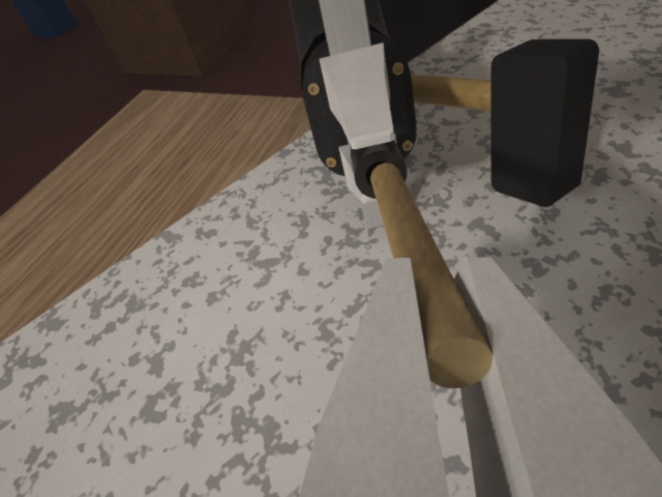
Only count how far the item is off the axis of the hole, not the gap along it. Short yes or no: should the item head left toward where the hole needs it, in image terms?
Yes
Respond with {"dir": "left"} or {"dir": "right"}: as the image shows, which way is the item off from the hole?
{"dir": "right"}
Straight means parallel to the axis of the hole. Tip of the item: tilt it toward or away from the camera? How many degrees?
Toward, 7°
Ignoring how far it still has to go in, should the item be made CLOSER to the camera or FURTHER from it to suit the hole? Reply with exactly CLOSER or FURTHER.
FURTHER
